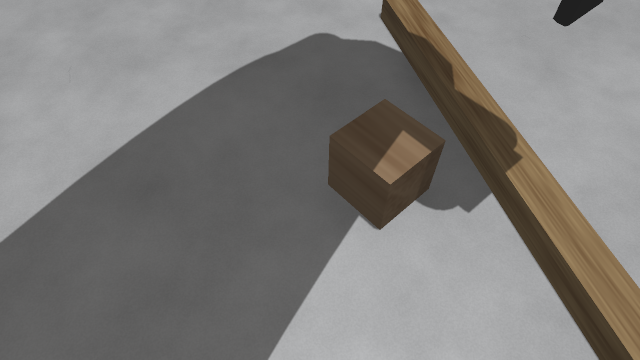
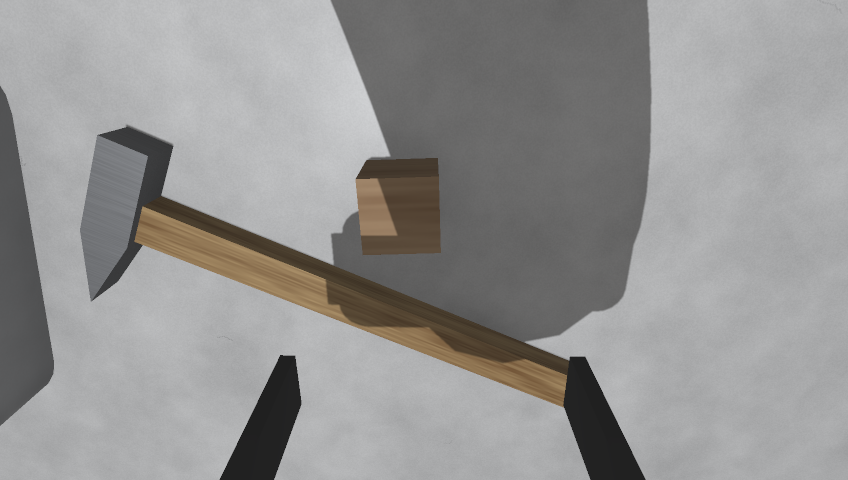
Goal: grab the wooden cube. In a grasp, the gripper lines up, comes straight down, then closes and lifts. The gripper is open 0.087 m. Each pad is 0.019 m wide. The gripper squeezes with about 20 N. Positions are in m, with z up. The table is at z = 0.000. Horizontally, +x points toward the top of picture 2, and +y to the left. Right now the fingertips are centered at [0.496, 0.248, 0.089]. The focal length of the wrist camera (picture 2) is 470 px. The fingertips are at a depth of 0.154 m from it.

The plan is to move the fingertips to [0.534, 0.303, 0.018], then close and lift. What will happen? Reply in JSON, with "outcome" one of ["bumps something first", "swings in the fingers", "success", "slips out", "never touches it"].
{"outcome": "bumps something first"}

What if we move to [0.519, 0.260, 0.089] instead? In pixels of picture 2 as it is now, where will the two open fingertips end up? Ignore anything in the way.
[254, 319] and [535, 319]

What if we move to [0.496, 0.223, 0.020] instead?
[392, 280] and [581, 281]

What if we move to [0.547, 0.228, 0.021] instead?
[378, 175] and [586, 174]

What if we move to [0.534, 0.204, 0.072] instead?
[433, 253] and [699, 253]

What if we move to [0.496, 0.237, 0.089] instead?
[333, 377] and [599, 379]

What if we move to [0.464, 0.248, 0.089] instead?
[308, 451] and [554, 452]

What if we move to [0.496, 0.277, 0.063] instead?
[242, 332] and [471, 333]
